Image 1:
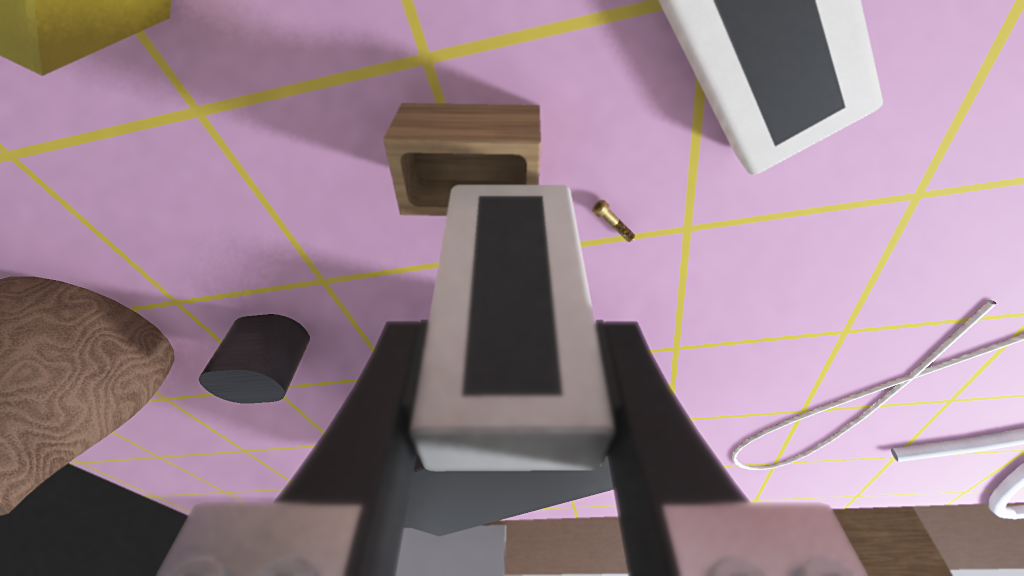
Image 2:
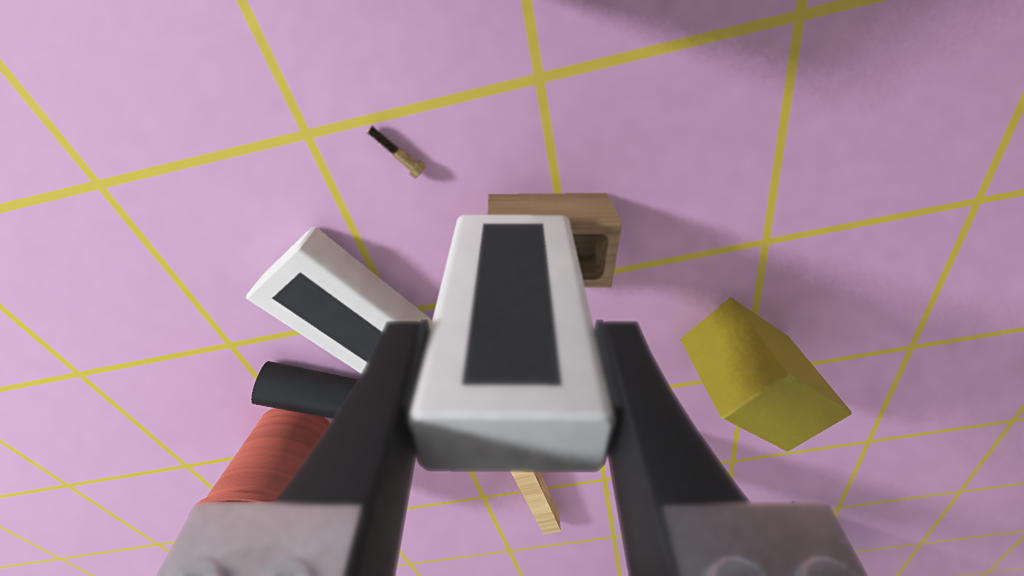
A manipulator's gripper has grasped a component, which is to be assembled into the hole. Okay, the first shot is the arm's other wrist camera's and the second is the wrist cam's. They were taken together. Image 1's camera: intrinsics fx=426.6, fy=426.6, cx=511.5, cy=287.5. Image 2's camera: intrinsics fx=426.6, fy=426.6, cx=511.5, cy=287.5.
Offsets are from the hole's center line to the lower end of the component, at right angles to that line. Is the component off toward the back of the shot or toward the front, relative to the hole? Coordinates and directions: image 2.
Toward the front

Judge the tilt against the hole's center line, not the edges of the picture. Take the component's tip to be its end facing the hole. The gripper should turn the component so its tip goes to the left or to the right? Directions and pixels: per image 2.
So the tip goes to the left.

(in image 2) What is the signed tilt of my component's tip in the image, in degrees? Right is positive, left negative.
2°

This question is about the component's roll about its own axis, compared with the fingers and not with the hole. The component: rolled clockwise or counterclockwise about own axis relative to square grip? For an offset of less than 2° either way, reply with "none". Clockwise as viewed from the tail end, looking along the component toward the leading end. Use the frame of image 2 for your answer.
none
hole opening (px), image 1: x=465, y=182
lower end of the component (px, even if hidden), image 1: x=510, y=207
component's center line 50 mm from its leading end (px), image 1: x=512, y=400
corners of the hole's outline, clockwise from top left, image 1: x=398, y=152, x=527, y=154, x=525, y=208, x=409, y=206
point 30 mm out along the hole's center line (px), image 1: x=446, y=274
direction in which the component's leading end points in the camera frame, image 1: [-0.01, -0.71, 0.70]
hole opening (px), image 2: x=552, y=258
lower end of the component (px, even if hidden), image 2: x=513, y=238
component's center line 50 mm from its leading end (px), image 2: x=511, y=399
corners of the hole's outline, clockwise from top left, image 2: x=498, y=235, x=609, y=233, x=602, y=279, x=499, y=281
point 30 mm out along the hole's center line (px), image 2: x=569, y=337
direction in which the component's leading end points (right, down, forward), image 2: [0.01, -0.58, 0.81]
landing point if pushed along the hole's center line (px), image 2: x=513, y=237
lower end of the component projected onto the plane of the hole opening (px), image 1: x=510, y=206

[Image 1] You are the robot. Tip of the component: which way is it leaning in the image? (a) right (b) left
b

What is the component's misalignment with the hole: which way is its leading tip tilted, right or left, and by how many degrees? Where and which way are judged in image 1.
Left, 2 degrees
